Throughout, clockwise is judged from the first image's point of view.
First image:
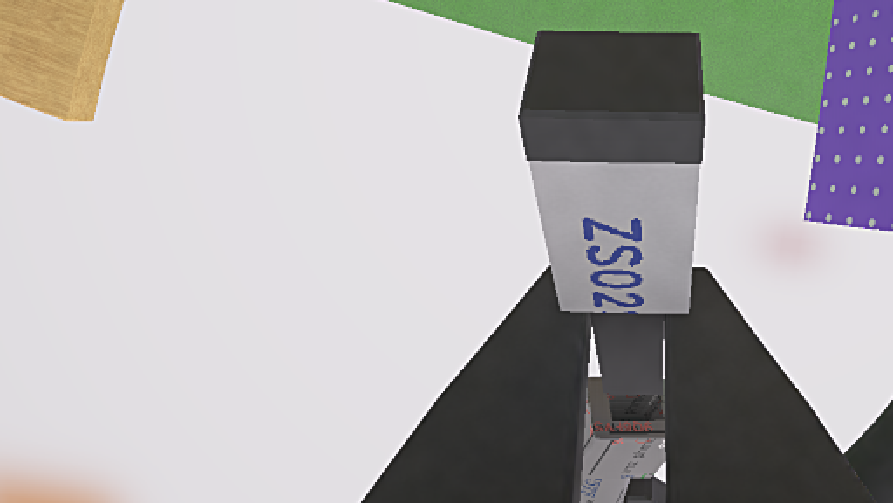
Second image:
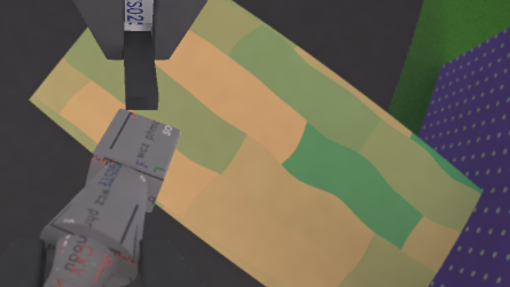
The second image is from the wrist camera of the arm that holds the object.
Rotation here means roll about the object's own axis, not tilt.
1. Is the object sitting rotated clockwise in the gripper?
No
